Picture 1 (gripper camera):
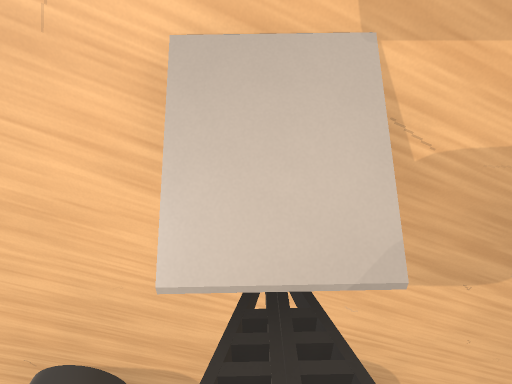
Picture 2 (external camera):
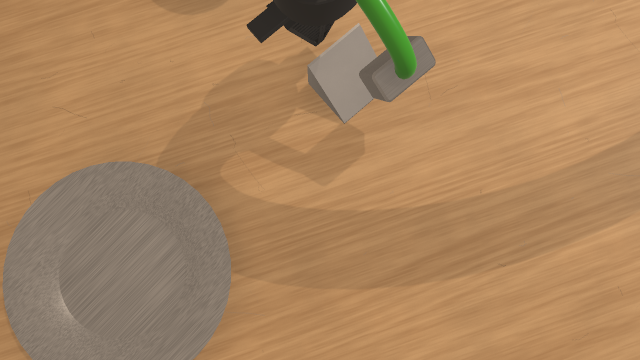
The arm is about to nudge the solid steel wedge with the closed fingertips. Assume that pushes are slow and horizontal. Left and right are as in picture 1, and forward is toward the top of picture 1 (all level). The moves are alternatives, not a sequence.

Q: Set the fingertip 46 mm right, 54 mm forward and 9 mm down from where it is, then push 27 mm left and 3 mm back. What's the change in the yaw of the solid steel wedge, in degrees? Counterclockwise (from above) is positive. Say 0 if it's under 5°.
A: 10

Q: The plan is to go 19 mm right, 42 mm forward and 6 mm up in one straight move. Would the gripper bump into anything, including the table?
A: Yes

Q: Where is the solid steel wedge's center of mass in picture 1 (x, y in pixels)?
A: (274, 162)

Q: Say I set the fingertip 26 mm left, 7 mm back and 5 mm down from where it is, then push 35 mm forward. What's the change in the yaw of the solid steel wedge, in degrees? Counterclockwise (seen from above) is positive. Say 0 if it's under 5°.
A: -22

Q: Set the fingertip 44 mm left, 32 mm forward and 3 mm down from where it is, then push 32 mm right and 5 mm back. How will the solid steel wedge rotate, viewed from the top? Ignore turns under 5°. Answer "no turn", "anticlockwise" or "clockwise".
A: anticlockwise

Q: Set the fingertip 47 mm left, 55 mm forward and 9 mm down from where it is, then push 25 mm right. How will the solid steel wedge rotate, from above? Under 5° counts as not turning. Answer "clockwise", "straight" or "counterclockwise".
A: clockwise

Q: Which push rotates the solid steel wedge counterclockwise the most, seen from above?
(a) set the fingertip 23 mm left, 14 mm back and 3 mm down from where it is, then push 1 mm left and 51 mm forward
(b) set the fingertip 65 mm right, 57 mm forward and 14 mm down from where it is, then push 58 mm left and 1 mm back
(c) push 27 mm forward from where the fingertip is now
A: (b)

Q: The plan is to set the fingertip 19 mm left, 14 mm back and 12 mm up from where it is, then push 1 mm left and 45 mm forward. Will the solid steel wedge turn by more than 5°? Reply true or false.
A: true

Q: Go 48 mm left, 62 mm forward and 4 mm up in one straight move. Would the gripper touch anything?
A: Yes

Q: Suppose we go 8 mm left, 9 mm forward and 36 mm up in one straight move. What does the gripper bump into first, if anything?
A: Nothing

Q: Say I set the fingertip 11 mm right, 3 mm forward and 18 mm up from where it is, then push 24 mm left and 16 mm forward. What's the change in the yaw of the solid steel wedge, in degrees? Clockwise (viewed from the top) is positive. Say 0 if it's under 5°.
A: 8

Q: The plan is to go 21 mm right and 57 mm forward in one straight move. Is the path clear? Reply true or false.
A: false
